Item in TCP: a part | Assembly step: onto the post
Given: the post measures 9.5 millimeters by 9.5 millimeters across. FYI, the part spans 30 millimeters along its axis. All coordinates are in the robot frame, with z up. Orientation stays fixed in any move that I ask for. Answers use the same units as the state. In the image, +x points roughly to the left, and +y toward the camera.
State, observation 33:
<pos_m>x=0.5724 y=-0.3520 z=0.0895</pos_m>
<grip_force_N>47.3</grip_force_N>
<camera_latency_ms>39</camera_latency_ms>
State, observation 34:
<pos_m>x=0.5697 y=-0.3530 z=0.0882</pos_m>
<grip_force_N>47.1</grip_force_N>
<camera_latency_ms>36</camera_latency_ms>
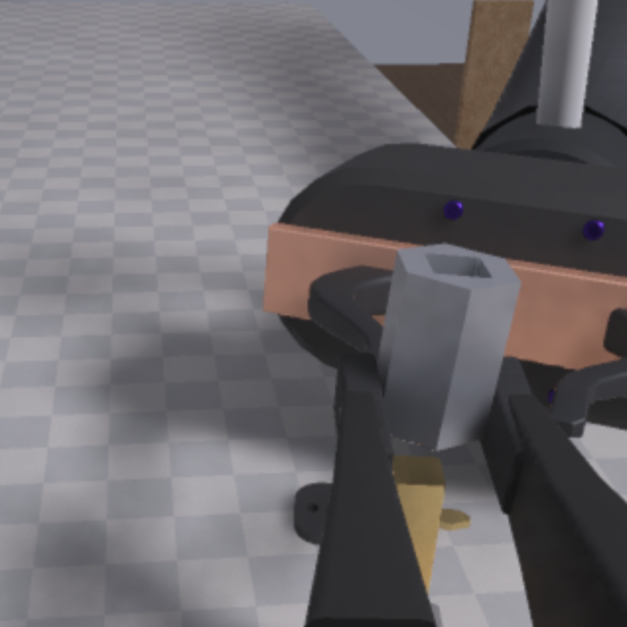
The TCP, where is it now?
x=0.5697 y=-0.3530 z=0.0882
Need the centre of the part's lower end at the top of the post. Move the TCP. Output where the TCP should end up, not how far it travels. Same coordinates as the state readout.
x=0.5698 y=-0.3531 z=0.0771
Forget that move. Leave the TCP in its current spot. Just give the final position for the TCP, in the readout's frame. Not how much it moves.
x=0.5697 y=-0.3530 z=0.0882
